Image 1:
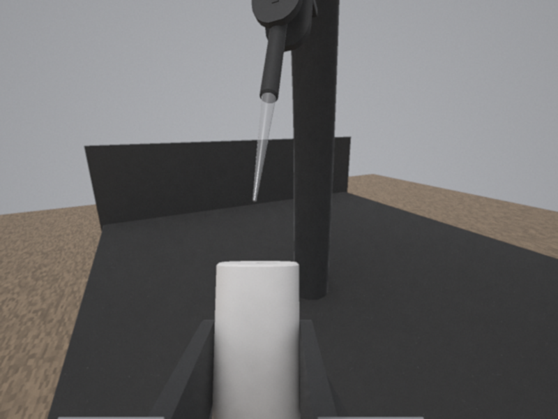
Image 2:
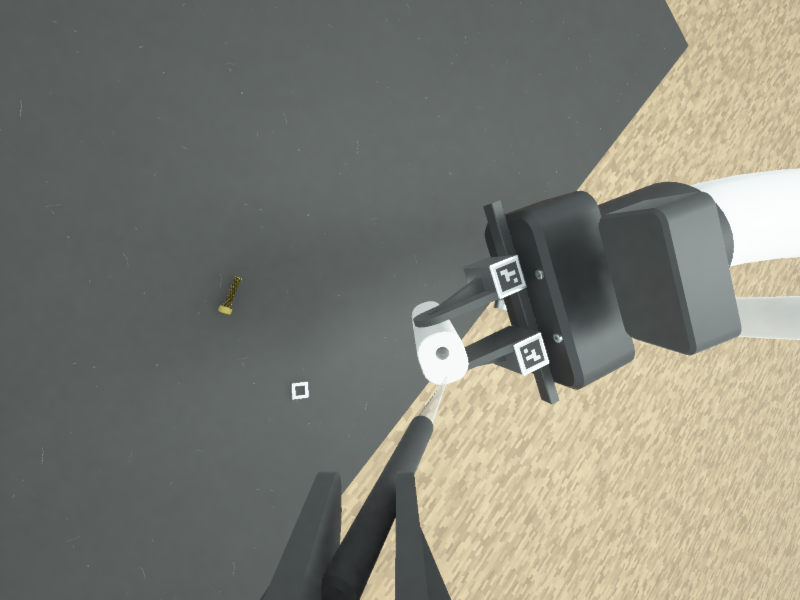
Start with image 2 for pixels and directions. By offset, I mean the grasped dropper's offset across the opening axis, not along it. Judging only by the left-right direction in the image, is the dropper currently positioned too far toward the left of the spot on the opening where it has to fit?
Yes

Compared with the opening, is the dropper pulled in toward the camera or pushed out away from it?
Pushed out

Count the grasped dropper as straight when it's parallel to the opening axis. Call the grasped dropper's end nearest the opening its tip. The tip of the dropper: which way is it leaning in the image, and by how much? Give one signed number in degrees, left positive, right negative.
-16°

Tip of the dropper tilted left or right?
Right

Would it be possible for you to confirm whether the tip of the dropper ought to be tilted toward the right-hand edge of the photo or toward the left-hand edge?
It ought to be tilted toward the left-hand edge.
